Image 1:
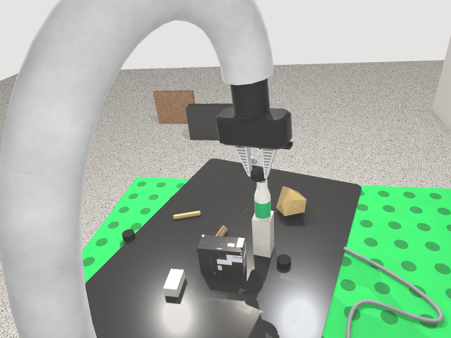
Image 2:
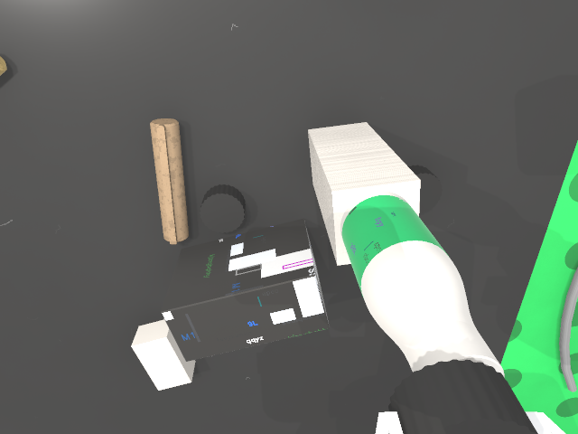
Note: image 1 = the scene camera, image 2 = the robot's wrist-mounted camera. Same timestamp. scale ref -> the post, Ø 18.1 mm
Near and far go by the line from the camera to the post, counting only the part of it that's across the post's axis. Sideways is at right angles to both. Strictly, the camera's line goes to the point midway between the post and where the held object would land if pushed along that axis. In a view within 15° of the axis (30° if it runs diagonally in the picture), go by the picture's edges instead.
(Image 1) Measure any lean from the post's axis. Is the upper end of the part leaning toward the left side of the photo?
Yes

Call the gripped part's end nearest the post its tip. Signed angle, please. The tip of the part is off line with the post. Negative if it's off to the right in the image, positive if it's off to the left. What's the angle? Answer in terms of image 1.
-3.3°

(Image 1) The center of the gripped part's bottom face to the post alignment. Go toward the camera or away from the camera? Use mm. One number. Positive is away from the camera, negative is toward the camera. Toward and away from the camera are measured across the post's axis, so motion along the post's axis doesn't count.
-1.6

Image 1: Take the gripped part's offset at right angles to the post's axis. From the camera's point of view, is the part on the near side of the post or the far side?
The far side.
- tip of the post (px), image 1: (261, 180)
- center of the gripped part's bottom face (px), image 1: (259, 177)
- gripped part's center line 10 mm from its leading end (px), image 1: (258, 172)
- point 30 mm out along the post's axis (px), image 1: (261, 164)
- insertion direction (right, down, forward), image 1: [0.08, 0.85, 0.52]
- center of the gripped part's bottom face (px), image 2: (448, 403)
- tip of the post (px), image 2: (464, 386)
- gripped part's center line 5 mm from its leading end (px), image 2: (457, 424)
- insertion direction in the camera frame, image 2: [-0.06, -0.45, 0.89]
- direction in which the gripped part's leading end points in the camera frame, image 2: [0.00, -0.45, 0.89]
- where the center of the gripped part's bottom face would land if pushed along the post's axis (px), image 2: (441, 388)
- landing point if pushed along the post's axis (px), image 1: (259, 179)
